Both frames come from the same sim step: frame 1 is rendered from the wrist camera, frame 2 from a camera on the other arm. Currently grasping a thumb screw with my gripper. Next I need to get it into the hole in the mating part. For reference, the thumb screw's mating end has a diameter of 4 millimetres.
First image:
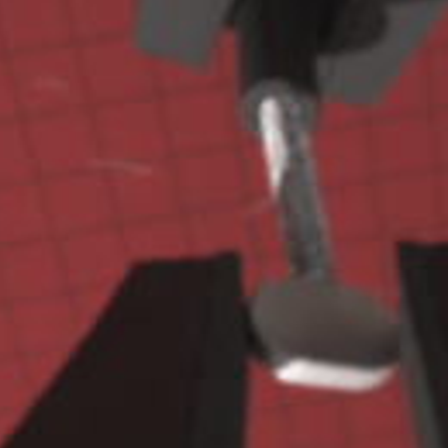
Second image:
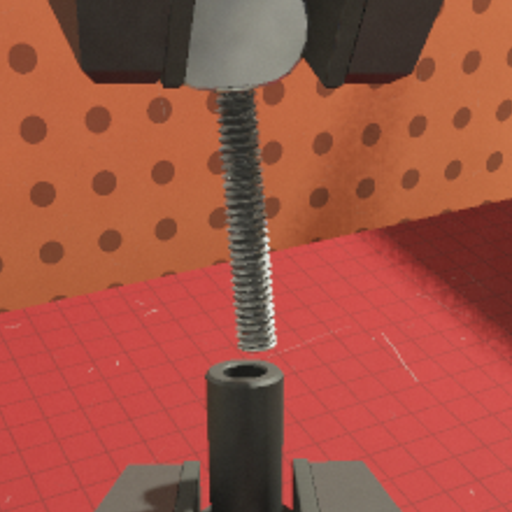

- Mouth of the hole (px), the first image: (280,114)
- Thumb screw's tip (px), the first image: (280,109)
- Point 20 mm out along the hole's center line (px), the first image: (291,258)
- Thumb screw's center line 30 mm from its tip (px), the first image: (325,346)
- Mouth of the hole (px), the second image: (244,370)
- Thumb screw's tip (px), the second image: (257,346)
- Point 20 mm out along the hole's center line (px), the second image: (240,169)
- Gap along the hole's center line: 4 mm
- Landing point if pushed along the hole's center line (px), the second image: (257,381)
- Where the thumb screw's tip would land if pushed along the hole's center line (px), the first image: (278,85)
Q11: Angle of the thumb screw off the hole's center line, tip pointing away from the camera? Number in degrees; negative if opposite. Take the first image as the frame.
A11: 0
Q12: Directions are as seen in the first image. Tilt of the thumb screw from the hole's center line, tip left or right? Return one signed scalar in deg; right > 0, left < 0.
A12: -4
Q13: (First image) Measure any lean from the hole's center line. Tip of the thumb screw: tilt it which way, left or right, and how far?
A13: 4° to the right
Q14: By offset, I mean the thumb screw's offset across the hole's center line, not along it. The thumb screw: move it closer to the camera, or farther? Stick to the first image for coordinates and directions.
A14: Farther
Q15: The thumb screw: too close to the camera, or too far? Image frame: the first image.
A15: Too close
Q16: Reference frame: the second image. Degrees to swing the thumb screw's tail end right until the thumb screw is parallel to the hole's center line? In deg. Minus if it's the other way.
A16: 4
